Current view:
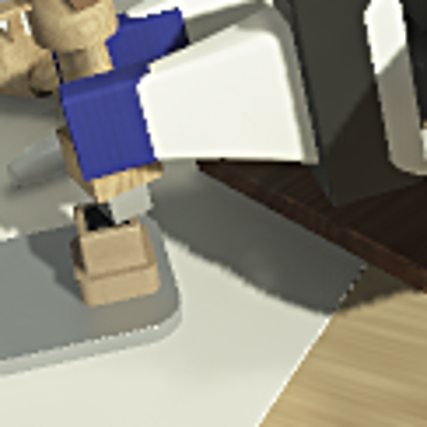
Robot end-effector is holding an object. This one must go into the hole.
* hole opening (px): [105, 215]
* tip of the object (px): [125, 209]
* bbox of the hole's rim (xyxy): [82, 199, 129, 232]
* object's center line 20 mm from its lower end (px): [100, 121]
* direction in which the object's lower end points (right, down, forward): [0.24, 0.90, 0.36]
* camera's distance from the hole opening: 23.0 cm
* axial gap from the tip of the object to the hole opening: 1 mm
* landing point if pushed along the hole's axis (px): [126, 212]
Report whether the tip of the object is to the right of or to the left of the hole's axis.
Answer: right
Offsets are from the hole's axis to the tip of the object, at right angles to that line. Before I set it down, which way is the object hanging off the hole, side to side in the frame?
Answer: Right
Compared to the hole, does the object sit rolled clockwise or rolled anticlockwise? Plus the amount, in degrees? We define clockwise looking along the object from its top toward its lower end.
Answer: Hard to tell from this view: somewhere between 11.0 deg anticlockwise and 46.0 deg anticlockwise. A closer look or another angle would help.
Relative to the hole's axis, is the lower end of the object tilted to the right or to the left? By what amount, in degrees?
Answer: 4.7 deg right
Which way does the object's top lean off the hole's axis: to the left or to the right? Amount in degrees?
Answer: 4.7 deg left
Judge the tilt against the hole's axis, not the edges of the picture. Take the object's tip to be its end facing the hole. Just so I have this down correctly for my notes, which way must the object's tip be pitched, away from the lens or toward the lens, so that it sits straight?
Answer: Away
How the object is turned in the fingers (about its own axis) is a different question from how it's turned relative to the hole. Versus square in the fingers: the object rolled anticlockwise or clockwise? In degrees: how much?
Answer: Unclear from this view: somewhere between 11.0 deg clockwise and 24.0 deg anticlockwise. I'd look again from closer, or from another side.
